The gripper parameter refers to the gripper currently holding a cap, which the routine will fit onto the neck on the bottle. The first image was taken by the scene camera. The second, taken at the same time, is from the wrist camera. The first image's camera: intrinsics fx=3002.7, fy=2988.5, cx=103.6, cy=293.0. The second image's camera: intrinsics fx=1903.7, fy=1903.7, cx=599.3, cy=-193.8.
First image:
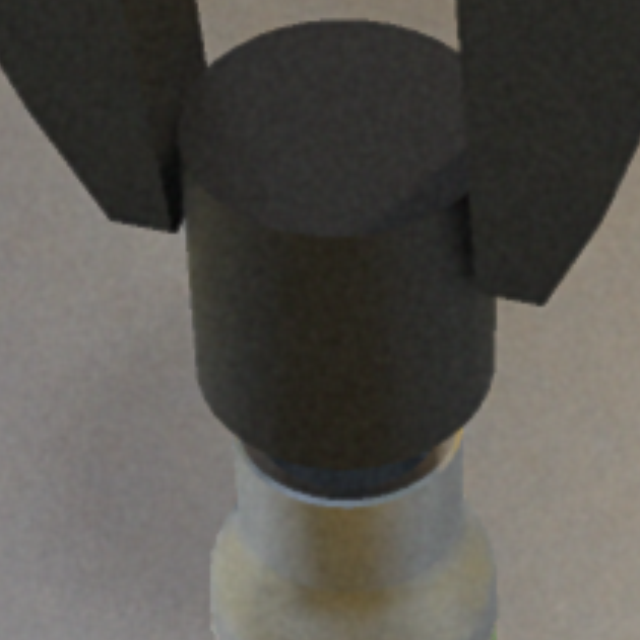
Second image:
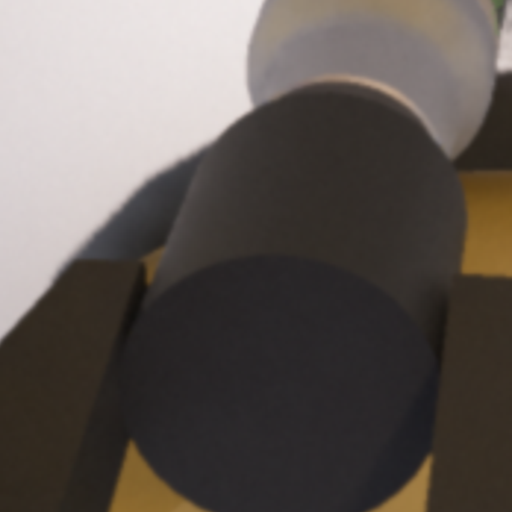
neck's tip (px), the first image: [347, 417]
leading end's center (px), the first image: [344, 360]
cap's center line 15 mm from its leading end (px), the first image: [341, 213]
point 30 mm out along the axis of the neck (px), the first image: [337, 117]
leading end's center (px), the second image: [329, 214]
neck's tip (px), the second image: [341, 172]
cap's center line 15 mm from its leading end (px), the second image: [300, 324]
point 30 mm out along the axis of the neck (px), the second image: [277, 393]
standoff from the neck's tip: 6.4 mm
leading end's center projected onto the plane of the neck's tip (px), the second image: [341, 174]
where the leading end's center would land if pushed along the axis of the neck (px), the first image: [346, 419]
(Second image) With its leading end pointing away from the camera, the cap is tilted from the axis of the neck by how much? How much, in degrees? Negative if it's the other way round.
-0.2
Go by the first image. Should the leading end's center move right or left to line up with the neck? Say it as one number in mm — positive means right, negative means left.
0.1
